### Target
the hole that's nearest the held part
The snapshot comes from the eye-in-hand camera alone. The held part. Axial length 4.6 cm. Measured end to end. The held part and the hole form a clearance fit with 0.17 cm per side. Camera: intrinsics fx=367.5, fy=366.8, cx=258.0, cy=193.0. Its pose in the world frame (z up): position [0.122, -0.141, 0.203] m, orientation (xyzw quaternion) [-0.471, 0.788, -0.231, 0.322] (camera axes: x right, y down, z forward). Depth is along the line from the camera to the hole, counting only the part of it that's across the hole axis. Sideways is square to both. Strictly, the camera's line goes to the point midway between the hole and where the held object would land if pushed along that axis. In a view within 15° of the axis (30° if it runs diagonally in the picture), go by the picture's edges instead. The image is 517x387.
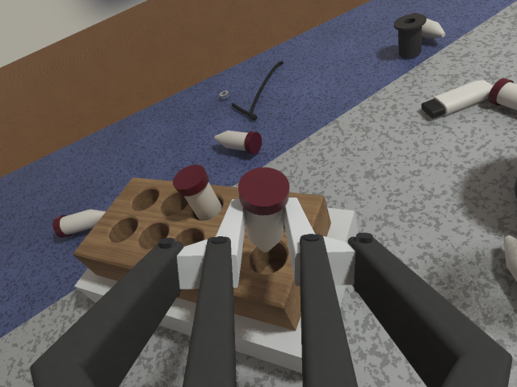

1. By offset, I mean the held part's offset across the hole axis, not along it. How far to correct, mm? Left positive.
0.8 mm

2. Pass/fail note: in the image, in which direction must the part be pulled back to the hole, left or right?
Left
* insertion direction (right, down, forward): [0.29, 0.67, 0.69]
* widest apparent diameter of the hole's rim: 39 px
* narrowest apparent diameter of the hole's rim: 31 px

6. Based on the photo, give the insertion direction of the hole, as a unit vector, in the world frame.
[0.00, 0.00, -1.00]

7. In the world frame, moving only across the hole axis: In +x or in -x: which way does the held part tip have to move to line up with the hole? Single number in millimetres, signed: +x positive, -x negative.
3.4

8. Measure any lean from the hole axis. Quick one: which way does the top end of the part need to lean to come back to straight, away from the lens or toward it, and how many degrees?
Away from the lens, 10°

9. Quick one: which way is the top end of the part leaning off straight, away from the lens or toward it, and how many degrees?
Toward the lens, 10°

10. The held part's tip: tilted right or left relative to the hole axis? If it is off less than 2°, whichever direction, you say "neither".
left
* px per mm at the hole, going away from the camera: 1.6
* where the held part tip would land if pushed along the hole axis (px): x=271, y=260
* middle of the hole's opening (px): x=267, y=256
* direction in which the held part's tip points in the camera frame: [0.03, 0.63, 0.78]
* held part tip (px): x=265, y=248

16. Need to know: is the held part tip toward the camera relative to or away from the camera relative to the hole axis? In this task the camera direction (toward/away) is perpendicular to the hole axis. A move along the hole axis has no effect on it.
toward

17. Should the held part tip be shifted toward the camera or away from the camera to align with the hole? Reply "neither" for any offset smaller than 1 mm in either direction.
away

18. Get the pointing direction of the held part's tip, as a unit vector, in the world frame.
[0.18, 0.21, -0.96]

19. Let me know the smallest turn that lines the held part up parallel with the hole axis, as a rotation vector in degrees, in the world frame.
[-12, 10, 0]
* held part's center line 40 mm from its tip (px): x=264, y=196
